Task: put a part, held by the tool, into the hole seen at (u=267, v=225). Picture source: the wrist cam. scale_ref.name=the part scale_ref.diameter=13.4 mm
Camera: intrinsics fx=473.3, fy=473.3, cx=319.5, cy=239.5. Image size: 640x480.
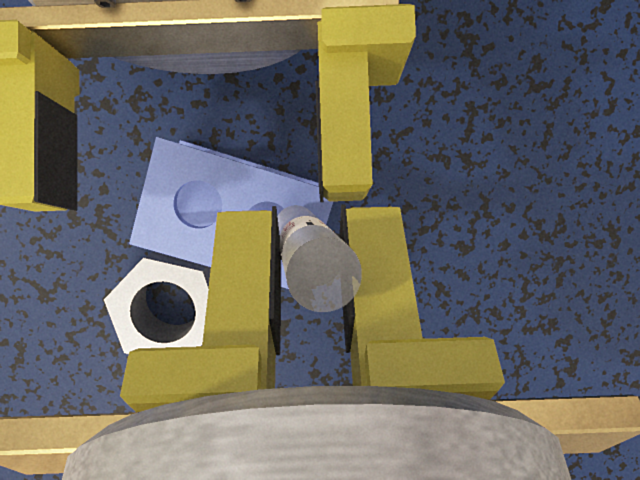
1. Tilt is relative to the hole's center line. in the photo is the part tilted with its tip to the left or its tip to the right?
left

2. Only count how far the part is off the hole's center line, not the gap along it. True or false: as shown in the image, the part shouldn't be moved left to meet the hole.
False

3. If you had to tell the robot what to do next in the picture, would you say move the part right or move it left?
I'd say move it left.
